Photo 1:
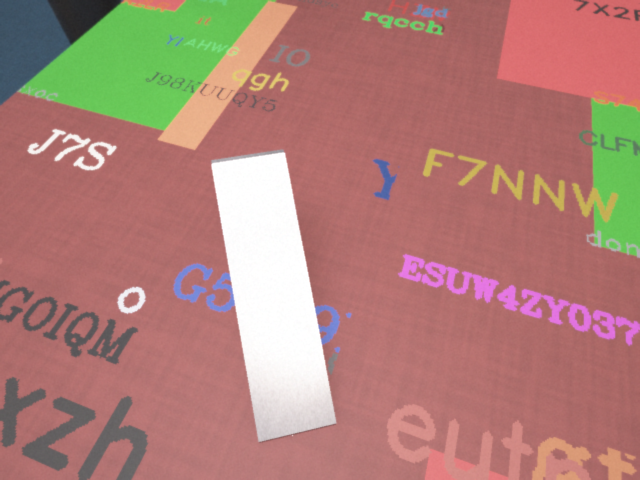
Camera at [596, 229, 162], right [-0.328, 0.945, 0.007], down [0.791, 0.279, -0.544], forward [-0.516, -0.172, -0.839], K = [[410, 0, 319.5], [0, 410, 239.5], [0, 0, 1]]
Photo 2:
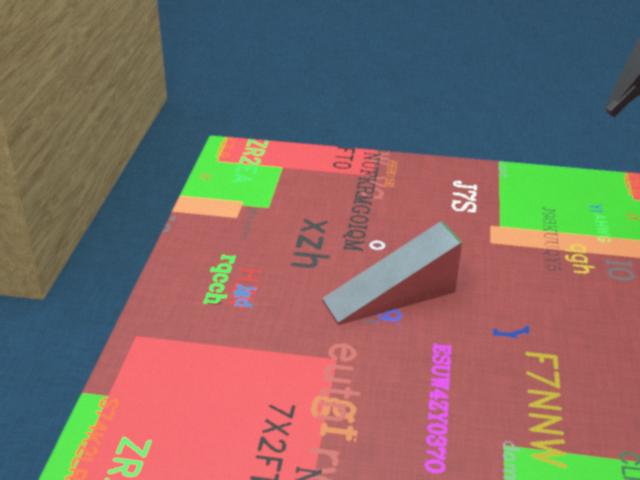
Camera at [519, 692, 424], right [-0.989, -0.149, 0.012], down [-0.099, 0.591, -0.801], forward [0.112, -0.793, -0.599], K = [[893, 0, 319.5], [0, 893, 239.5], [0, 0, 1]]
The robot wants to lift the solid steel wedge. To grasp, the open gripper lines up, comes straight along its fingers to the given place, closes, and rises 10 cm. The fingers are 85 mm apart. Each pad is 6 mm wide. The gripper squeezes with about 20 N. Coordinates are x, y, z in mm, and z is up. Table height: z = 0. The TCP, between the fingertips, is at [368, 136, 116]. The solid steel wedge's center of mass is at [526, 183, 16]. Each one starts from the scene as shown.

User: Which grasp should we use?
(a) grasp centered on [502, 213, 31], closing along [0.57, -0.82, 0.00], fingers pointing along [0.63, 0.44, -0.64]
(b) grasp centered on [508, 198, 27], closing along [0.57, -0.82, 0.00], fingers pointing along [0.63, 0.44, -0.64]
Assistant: (b)

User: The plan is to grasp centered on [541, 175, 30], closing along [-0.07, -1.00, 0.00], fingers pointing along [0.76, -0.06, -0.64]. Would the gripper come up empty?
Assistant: Yes

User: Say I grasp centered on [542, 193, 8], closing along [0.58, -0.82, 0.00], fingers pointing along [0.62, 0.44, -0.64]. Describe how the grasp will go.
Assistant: It's held firmly, and lifts cleanly.
